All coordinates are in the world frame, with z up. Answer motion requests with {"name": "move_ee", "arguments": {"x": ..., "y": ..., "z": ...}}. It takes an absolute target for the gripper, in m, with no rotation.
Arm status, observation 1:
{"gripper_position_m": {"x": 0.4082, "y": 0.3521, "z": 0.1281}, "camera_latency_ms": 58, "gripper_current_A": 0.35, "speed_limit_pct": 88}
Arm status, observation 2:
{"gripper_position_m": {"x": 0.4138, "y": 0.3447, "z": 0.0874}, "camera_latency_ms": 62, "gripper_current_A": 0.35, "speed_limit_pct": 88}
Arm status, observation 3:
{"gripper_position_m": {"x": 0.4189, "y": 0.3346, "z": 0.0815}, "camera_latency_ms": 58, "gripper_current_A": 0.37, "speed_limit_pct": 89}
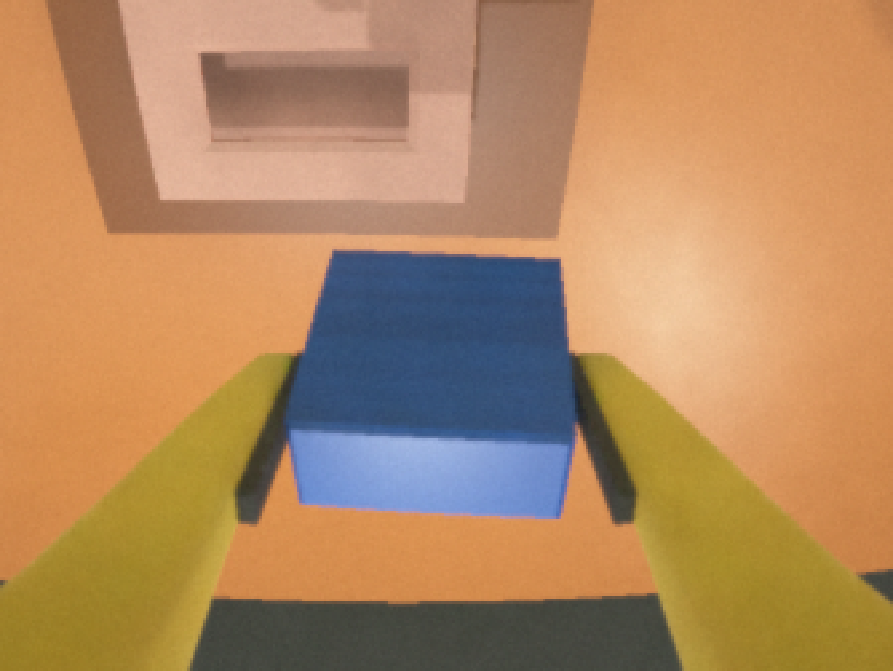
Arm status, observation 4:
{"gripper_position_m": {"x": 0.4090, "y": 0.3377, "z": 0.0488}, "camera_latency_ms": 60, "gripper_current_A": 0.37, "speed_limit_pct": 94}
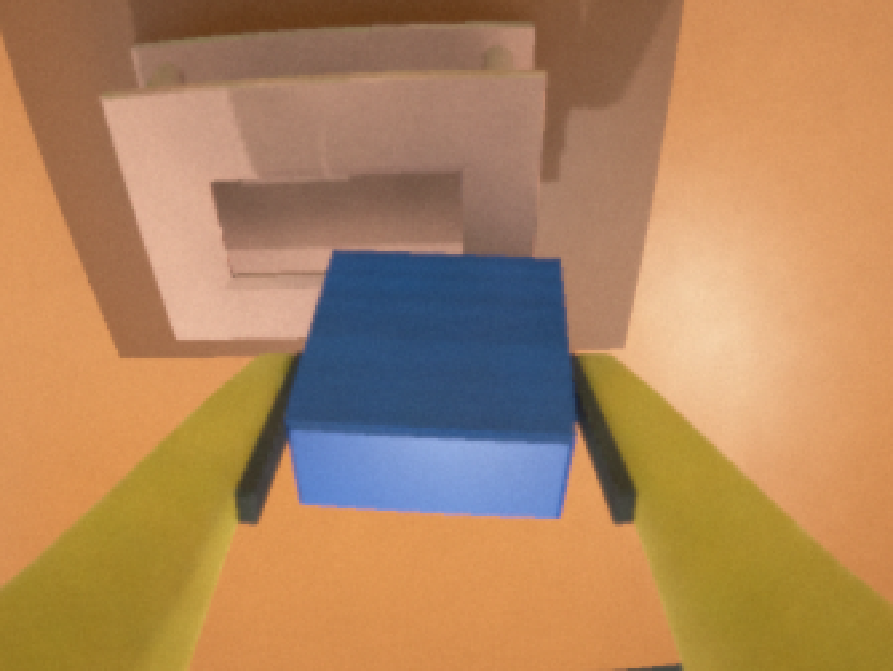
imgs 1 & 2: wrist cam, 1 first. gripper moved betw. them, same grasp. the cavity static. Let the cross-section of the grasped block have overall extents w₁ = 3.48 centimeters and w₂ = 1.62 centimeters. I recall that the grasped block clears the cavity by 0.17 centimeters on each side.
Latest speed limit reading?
94%
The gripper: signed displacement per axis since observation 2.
{"x": -0.0048, "y": -0.0070, "z": -0.0386}
